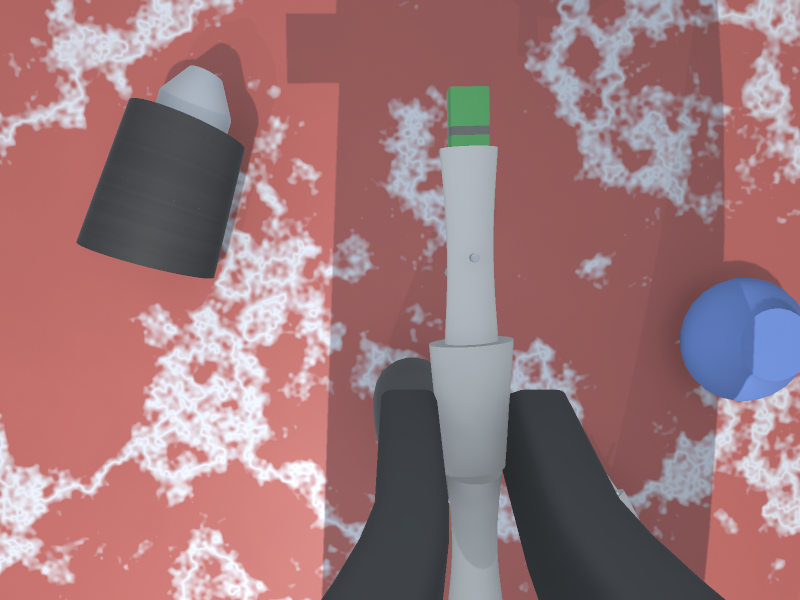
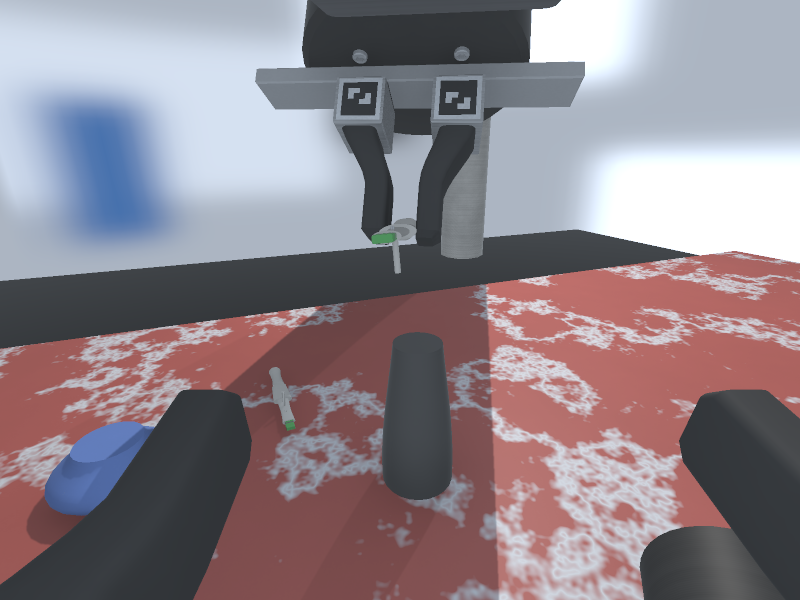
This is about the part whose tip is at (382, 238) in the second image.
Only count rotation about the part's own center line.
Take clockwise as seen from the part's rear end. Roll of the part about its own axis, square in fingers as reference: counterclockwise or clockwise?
clockwise
